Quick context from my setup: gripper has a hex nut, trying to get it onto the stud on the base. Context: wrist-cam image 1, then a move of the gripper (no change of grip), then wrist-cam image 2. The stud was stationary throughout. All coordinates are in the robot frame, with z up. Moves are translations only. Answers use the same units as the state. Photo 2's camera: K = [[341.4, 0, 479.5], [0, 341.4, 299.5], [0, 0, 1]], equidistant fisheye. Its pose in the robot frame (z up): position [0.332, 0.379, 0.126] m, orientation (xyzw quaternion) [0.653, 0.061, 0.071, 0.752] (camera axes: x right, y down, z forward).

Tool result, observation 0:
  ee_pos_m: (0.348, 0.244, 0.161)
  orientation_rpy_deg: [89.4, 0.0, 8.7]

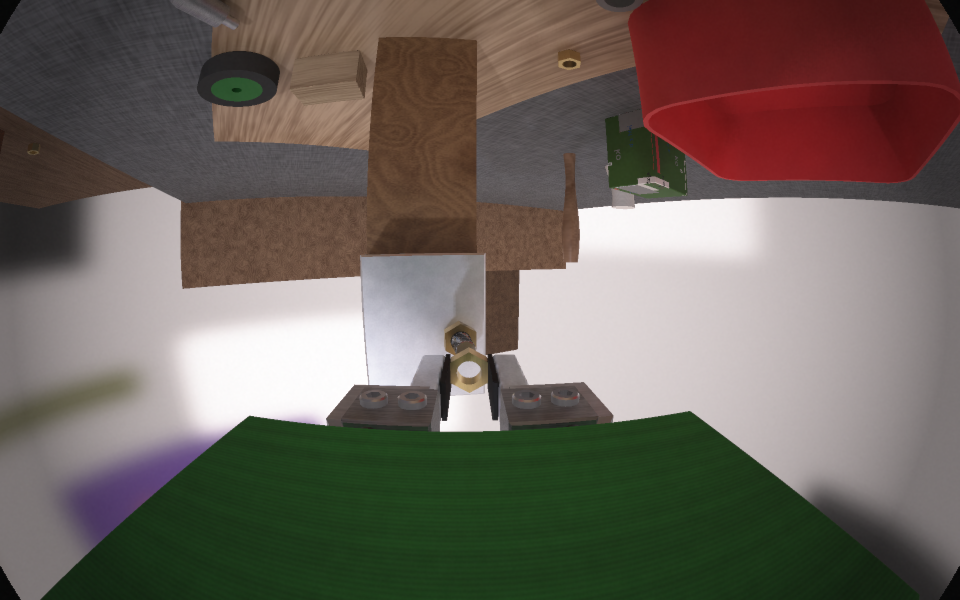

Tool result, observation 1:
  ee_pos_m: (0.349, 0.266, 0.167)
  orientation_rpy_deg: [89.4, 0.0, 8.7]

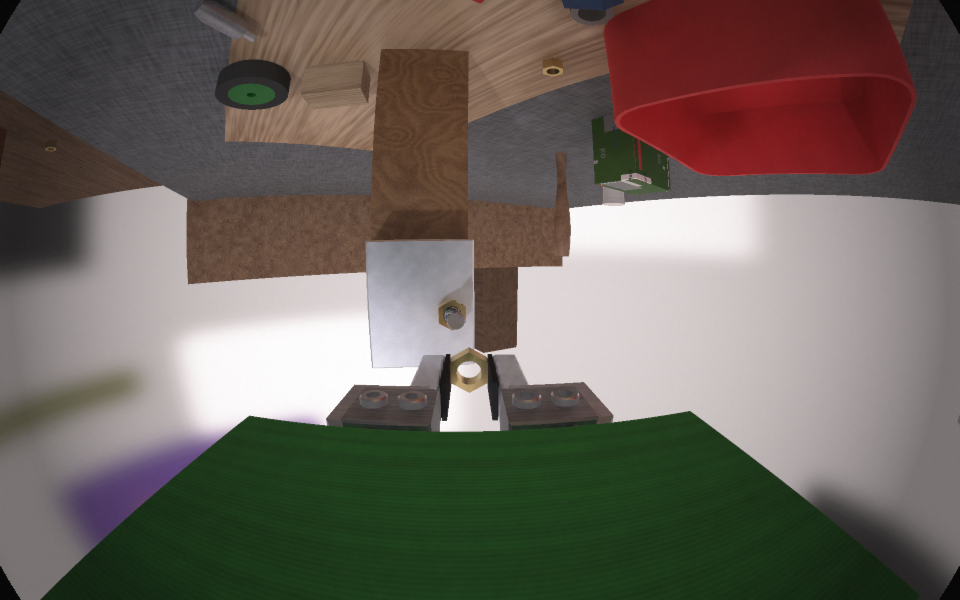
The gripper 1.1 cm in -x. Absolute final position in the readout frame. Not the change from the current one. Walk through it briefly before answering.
Now at (0.349, 0.266, 0.167)
Move by (-0.011, 0.000, 0.000)
x: 0.349 - 0.011 = 0.338
y: 0.266 + 0.000 = 0.266
z: 0.167 + 0.000 = 0.167
Answer: (0.338, 0.266, 0.167)
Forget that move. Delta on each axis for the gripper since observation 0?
(0.001, 0.022, 0.006)
